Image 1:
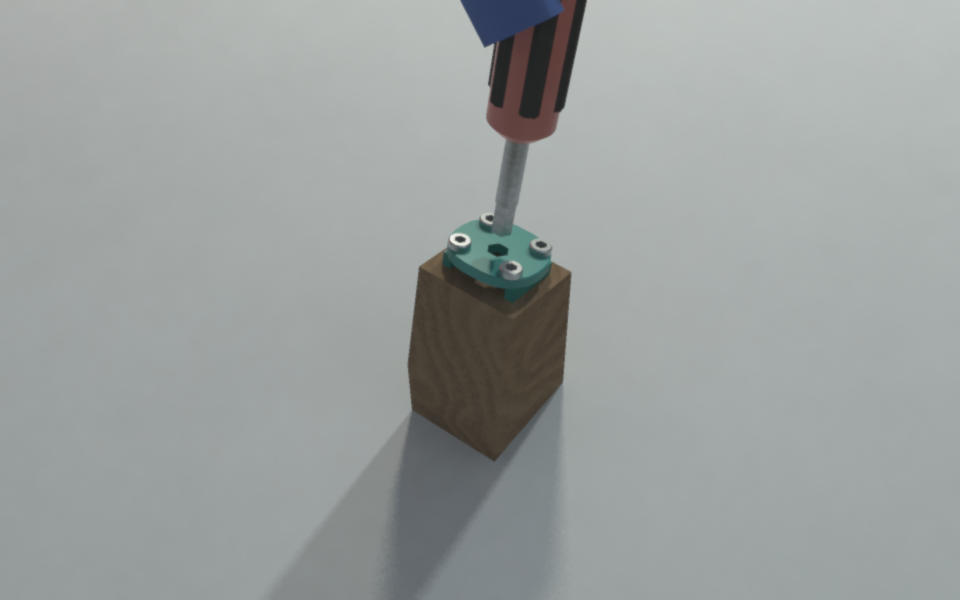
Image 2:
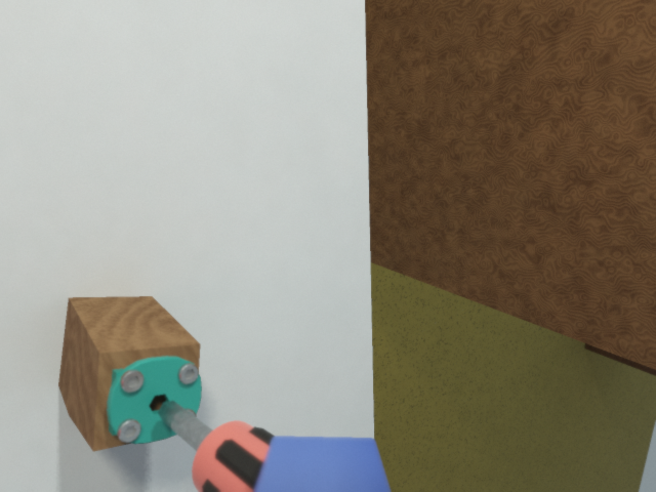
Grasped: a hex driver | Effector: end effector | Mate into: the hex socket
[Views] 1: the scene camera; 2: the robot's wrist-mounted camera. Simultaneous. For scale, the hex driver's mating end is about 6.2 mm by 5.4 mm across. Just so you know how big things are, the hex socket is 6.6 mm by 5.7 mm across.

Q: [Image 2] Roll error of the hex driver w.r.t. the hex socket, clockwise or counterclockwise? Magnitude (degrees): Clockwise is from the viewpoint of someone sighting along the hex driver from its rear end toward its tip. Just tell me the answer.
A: Counterclockwise, 2 degrees
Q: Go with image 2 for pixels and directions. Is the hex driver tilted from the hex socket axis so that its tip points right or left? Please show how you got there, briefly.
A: Tip at (167, 409)
30 mm back along its center line: (215, 449)
If it were straight, that would be at (212, 444)
The difference has a component of 4.1 px right
At about 3.93 px/mm, that's 4.1 / 3.93 = 1.0 mm
Its rear end leans asin(1.0 / 30) = 2° that way, so its tip points left
=> Left
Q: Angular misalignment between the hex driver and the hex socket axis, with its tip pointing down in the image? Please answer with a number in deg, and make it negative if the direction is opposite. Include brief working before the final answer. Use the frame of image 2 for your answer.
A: Tip at (167, 409)
30 mm back along its center line: (215, 449)
If it were straight, that would be at (212, 444)
The difference has a component of 6.2 px down in the image
At about 4.02 px/mm, that's 6.2 / 4.02 = 1.5 mm
Its rear end leans asin(1.5 / 30) = 3° that way, so its tip points up in the image
=> -3
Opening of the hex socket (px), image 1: (497, 250)
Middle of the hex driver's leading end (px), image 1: (501, 231)
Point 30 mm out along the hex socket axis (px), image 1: (513, 156)
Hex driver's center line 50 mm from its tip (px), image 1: (530, 69)
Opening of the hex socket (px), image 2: (159, 404)
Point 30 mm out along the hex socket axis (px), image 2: (200, 436)
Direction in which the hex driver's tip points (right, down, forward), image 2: [-0.67, -0.06, 0.74]
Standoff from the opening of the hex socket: 6.4 mm
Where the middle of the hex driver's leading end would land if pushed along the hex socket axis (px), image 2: (159, 404)
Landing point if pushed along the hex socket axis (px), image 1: (498, 250)
